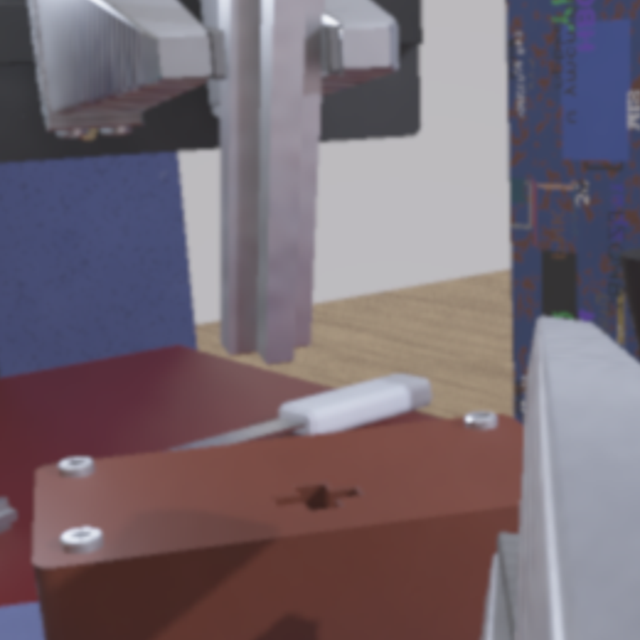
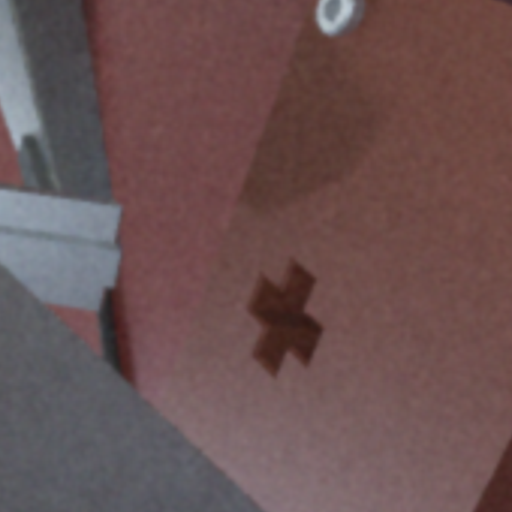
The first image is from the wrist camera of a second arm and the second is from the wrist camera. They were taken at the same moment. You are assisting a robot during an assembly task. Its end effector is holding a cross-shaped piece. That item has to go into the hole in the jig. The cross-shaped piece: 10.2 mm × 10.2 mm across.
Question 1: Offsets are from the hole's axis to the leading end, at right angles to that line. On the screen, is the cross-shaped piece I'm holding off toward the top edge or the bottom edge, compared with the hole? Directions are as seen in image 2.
top

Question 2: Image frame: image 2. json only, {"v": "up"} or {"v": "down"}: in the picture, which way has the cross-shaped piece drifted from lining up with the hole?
{"v": "up"}

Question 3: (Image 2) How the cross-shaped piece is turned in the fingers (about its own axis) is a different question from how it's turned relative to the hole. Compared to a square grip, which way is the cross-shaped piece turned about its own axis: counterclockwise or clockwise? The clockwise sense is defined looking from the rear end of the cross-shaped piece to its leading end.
Counterclockwise

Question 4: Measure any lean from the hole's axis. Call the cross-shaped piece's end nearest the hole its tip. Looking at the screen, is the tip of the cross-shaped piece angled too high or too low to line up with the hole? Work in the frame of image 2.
Too low

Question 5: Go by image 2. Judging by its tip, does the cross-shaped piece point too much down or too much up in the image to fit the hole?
down

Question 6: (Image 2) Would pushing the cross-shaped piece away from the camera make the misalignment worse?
No

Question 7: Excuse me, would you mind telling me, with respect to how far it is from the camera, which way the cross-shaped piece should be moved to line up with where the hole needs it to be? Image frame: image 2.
Farther from the camera

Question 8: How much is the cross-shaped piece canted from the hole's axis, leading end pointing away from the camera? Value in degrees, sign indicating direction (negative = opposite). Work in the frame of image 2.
-15

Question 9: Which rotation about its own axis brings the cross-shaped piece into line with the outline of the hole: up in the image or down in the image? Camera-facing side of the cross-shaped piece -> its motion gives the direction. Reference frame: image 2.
Down
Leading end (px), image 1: (265, 346)
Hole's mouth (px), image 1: (317, 495)
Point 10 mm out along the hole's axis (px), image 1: (311, 417)
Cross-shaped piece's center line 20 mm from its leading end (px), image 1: (268, 182)
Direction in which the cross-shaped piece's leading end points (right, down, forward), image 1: [-0.07, 0.84, 0.53]
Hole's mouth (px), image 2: (283, 318)
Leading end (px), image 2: (110, 255)
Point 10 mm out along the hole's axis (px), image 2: (186, 309)
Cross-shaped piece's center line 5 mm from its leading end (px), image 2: (55, 247)
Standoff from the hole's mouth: 19.2 mm
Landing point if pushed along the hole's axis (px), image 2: (301, 274)
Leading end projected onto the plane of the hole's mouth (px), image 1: (278, 499)
